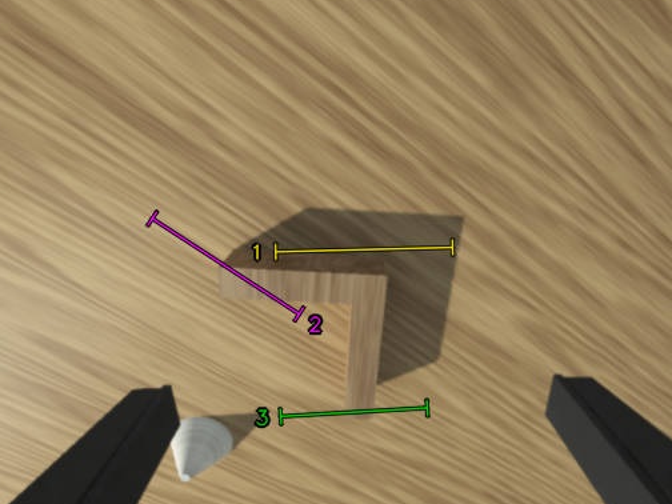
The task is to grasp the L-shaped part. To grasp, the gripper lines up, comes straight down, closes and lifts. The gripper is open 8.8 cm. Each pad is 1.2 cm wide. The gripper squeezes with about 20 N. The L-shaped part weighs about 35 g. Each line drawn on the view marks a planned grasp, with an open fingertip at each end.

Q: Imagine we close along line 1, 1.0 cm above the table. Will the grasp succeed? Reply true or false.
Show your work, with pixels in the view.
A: Open fingertips: (275, 251) and (452, 247)
Way in: a finger hits the L-shaped part at (270, 273).
Answer: false
